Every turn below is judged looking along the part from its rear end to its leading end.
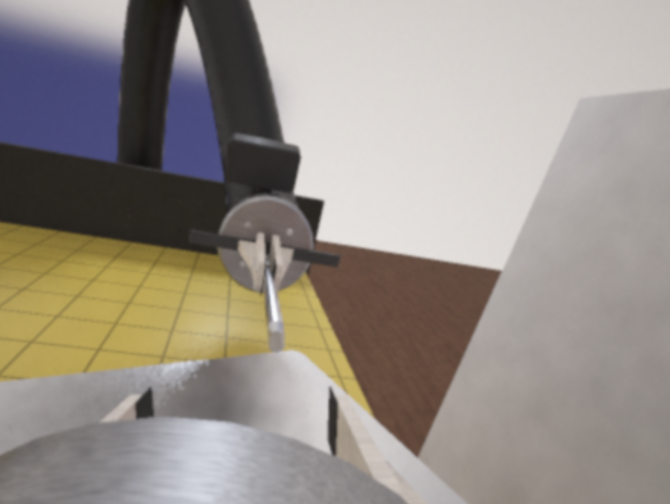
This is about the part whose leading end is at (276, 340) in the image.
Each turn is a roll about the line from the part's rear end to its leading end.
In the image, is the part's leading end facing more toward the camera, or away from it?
Toward
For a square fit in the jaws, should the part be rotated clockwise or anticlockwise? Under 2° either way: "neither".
Anticlockwise
